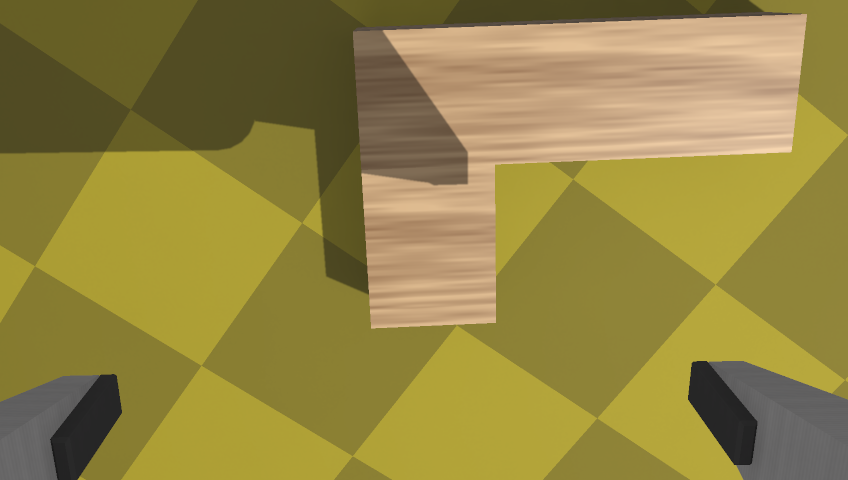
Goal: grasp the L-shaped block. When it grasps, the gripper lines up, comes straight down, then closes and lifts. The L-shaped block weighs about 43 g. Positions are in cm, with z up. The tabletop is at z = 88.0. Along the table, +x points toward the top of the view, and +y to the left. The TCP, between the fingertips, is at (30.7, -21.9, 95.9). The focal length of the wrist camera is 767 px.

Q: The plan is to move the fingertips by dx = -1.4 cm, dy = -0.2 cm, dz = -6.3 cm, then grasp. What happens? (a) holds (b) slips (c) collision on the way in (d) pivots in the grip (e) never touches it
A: a

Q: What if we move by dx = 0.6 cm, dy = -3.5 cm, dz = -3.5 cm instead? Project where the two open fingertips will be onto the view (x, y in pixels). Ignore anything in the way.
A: (365, 268) and (804, 259)
